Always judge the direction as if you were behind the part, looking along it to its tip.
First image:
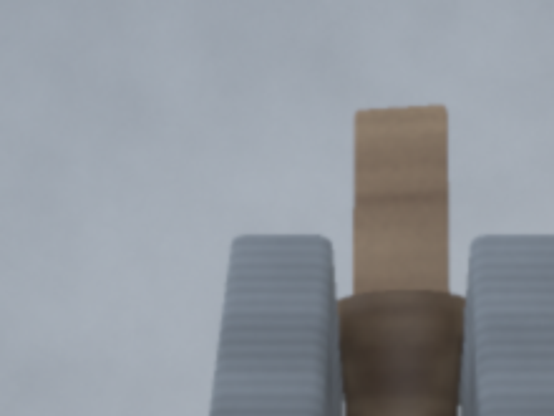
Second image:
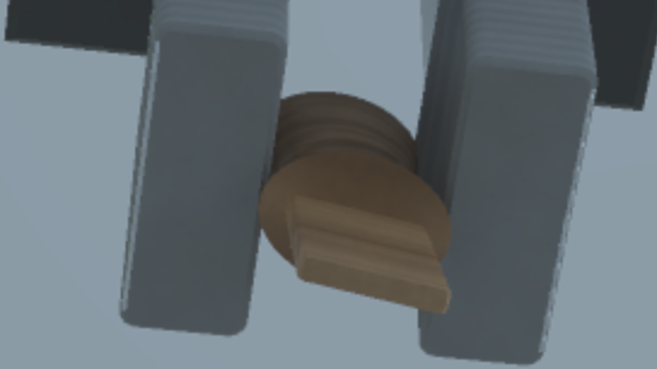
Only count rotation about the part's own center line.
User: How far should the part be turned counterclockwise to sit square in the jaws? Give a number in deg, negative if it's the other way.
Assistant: -7.8
